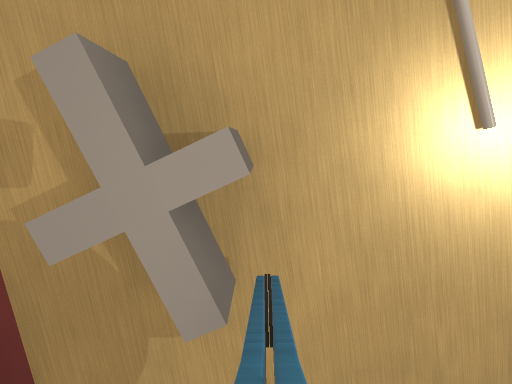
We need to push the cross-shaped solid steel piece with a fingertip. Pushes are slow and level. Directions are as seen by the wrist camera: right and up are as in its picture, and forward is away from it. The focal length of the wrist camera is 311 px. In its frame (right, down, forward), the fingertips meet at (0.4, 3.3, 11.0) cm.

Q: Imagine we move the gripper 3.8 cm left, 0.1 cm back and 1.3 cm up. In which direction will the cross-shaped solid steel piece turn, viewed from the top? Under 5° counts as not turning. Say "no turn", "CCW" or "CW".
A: CW

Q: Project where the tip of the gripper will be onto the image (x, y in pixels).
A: (159, 249)

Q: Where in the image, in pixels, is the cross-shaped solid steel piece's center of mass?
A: (153, 190)

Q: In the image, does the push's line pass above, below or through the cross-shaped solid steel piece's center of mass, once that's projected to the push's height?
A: Below it

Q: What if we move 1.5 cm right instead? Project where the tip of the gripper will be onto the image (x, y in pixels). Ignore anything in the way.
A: (311, 284)
